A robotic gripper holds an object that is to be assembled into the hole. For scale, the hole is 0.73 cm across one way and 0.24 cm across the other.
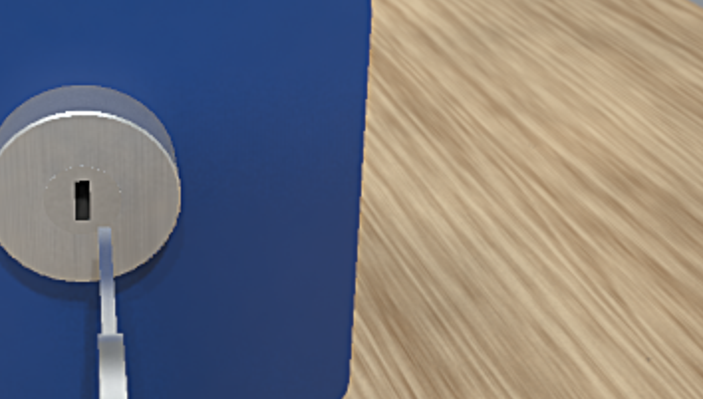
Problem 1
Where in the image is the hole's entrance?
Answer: (82, 200)
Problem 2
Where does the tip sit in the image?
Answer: (104, 235)
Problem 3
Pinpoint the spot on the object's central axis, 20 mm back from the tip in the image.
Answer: (108, 321)
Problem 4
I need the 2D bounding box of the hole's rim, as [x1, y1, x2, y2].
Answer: [74, 180, 90, 220]
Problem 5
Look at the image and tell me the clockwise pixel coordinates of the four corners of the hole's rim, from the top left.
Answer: (74, 181), (89, 180), (90, 219), (75, 220)
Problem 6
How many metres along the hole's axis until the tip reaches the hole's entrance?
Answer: 0.011 m
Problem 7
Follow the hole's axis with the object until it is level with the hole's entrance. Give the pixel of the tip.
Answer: (102, 194)
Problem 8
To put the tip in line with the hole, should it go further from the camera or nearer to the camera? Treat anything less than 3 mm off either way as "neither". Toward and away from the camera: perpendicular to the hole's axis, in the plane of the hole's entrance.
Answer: neither
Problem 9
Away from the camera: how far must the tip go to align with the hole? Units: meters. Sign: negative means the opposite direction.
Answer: 0.001
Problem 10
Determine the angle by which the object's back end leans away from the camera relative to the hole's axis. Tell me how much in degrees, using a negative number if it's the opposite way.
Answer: -0.2
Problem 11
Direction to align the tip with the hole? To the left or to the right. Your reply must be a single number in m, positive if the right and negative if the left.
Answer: -0.003
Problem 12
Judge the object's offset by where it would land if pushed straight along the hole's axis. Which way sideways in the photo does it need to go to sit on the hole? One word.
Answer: left
